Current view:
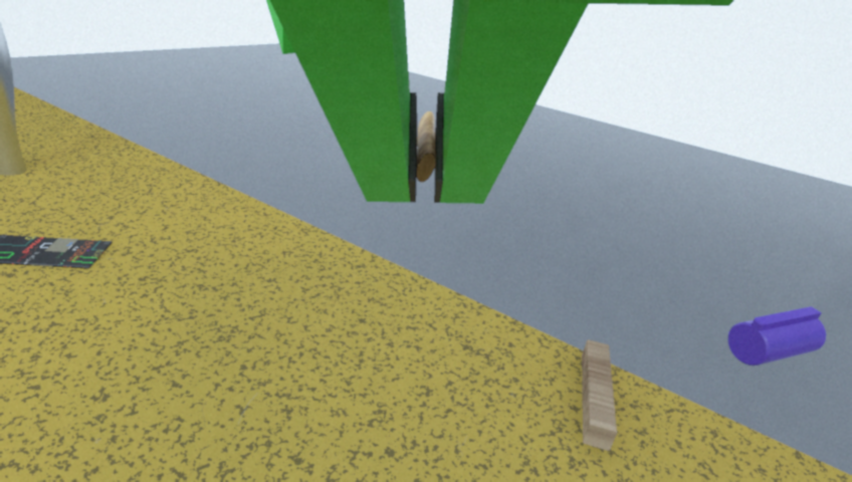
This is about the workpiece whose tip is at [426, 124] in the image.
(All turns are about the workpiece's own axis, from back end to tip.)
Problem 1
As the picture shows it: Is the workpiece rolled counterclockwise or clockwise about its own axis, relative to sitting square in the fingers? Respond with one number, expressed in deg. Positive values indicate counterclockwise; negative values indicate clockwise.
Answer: -17.6

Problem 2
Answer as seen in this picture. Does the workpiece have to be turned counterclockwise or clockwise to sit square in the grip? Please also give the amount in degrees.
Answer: Counterclockwise, 17.6°

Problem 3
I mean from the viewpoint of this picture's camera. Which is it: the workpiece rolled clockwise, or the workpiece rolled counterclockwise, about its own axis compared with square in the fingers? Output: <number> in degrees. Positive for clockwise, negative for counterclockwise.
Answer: 17.6

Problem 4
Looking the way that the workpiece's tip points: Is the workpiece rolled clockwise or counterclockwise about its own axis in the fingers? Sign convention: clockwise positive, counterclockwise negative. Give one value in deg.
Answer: 17.6
